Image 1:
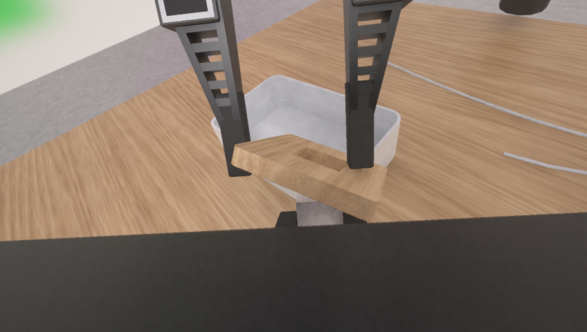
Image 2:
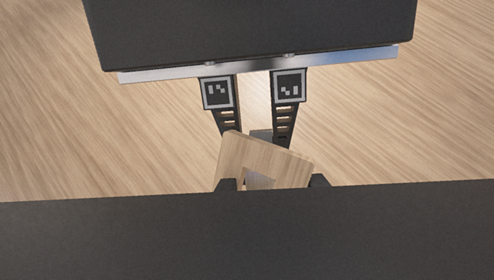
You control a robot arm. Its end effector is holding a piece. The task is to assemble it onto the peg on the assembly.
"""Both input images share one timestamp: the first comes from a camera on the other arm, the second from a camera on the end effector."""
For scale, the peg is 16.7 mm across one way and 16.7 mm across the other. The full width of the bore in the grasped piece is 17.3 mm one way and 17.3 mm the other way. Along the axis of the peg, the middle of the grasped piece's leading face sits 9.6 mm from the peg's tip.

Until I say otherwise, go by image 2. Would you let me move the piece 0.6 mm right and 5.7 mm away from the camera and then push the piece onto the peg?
Not yet. Swing the piece's tail end 21 degrees right and 3 degrees away from the camera, pivoting on its leading end. Twist it 18 degrees counterclockwise, as seen from its tail end. Then make that move, and push it straight on.
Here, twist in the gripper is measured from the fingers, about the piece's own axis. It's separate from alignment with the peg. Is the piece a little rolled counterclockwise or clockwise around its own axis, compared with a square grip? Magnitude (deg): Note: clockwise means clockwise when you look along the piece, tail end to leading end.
Clockwise, 19 degrees
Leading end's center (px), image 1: (316, 173)
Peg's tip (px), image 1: (318, 194)
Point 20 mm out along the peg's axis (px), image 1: (314, 143)
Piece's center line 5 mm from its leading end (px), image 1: (320, 161)
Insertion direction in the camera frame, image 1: [0.08, 0.98, 0.21]
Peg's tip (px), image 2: (260, 184)
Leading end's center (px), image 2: (259, 183)
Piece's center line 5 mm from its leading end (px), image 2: (255, 187)
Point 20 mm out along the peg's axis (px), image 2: (259, 204)
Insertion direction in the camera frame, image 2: [0.06, -0.29, 0.95]
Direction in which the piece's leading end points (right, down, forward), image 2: [0.41, -0.21, 0.89]
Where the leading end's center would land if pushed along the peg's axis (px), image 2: (259, 175)
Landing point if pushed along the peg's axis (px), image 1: (318, 198)
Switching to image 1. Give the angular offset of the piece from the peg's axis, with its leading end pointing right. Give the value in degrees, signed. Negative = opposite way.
-20
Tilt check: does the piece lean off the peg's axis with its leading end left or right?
Left
